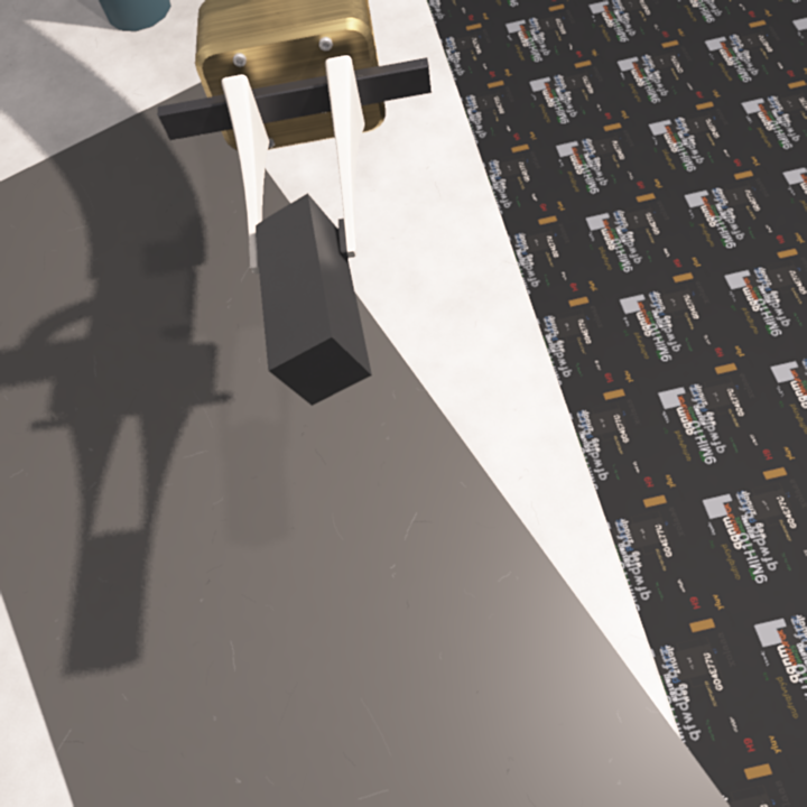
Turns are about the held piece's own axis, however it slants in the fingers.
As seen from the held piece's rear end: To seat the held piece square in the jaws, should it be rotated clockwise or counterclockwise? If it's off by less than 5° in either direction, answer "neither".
counterclockwise
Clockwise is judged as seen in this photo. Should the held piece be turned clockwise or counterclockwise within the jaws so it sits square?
clockwise
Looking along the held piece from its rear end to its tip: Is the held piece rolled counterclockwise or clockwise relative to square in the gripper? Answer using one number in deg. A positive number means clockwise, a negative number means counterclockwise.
21.2
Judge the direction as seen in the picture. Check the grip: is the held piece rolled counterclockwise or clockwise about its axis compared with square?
counterclockwise
